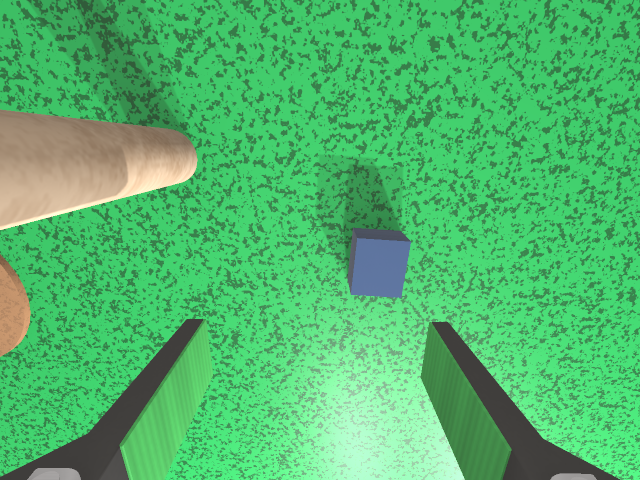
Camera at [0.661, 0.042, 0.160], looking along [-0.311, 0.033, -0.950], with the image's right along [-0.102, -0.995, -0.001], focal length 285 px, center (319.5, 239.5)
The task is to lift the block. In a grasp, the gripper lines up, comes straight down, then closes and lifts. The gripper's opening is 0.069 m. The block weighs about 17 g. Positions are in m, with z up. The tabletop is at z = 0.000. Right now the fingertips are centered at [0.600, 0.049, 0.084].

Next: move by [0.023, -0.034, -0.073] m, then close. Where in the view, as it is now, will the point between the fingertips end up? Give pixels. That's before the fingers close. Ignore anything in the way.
[377, 216]

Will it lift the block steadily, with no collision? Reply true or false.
false
